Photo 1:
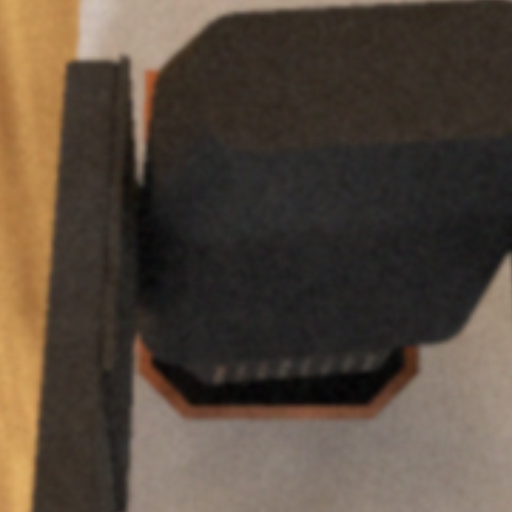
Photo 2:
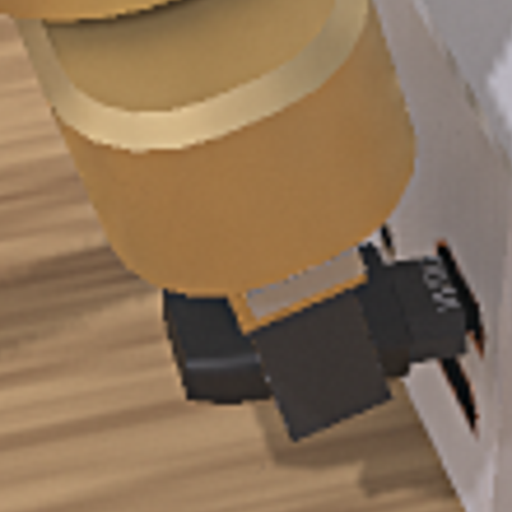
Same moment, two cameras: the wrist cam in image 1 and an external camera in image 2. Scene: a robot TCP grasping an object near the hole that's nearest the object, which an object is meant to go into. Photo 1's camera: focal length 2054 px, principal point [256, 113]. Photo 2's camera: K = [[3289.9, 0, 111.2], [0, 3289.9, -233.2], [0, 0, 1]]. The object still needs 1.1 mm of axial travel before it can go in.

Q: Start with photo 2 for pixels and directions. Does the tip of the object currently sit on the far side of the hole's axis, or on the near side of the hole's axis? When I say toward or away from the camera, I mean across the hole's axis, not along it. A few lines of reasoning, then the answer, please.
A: Photo 2: tip at [451, 298], hole at [459, 291]
Photo 1: tip at [285, 331], hole at [278, 356]
Let g be the gap along the axis, d the offset away from photo 2's camera, and s the offset downward in photo 2
s ≈ 0.6 mm
In photo 2 it looks 1.5 mm out along the axis: 0.96 g + 0.28 d = 1.5
In photo 1 it looks 1.9 mm out along the axis: 0.31 g + 0.76 d + 0.57 s = 1.9
Solving: g = 1.1 mm, d = 1.6 mm
=> far side

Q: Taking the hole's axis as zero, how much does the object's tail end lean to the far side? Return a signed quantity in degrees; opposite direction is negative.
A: 4

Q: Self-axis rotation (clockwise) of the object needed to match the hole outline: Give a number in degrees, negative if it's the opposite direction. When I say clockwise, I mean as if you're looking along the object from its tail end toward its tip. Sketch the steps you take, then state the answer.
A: Across its tip, its midline runs from [451, 315] to [452, 281]
Matched to the hole, that would run from [450, 313] to [453, 282]
So it's rolled about 7° counterclockwise
=> 7
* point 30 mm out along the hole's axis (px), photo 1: [283, 207]
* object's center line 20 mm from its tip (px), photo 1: [319, 234]
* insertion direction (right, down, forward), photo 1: [0.00, 0.42, 0.91]
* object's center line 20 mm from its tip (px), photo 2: [329, 318]
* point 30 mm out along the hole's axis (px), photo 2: [280, 336]
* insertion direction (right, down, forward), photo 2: [0.96, -0.20, 0.22]
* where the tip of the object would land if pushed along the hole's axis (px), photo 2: [458, 296]
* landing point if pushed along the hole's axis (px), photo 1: [284, 335]
